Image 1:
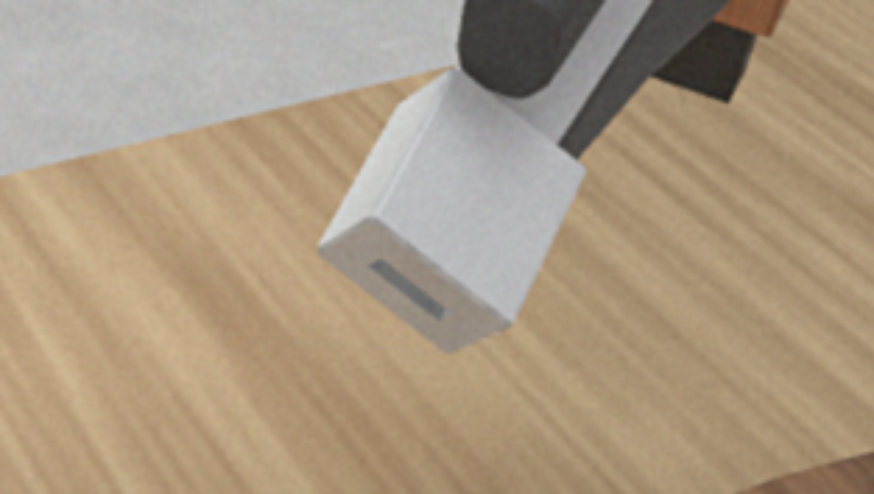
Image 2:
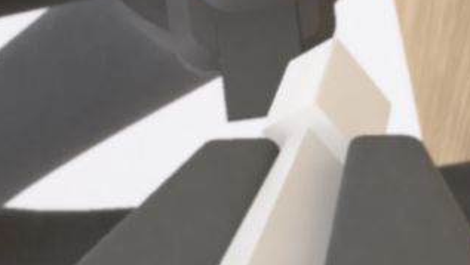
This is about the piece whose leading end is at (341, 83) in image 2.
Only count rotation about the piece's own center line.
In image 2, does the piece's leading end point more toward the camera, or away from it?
Away
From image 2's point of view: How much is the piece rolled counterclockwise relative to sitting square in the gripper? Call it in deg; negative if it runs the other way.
31
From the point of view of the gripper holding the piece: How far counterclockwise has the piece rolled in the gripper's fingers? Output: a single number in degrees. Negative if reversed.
31
